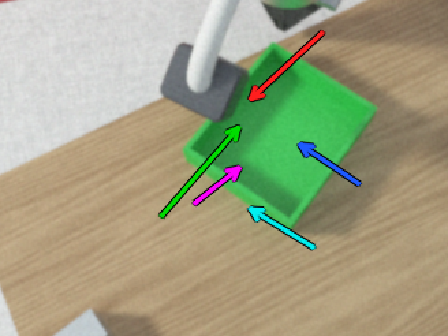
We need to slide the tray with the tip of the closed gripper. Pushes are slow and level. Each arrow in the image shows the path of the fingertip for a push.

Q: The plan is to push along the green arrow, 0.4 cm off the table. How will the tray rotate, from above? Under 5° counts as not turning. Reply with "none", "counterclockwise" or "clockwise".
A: clockwise
